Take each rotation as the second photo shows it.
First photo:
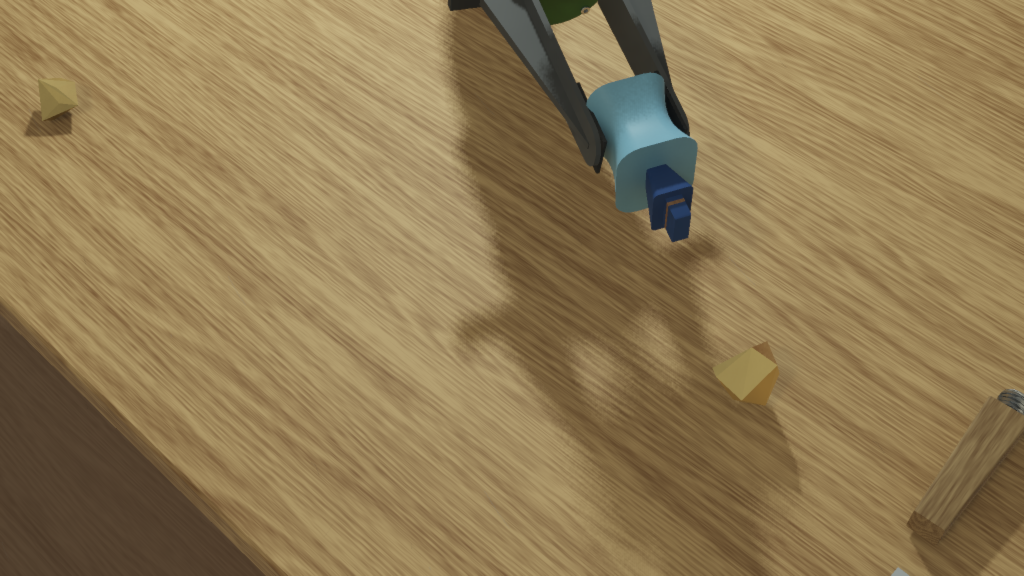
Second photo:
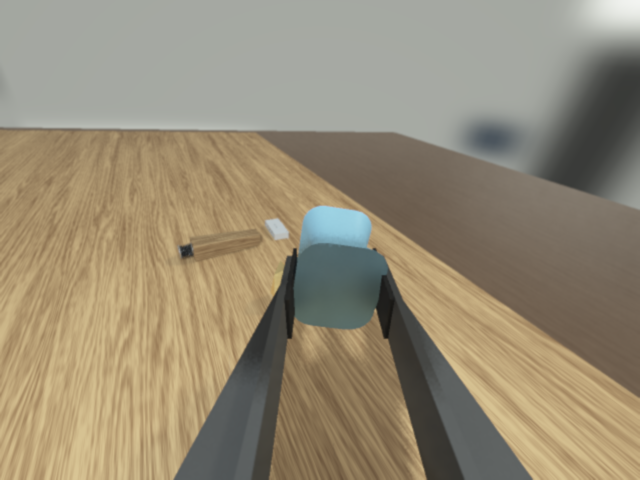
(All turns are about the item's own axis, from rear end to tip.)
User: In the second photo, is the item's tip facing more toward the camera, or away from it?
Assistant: Away
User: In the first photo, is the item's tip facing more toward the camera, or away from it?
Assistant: Toward
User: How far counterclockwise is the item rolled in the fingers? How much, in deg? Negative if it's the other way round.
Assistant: -9.2
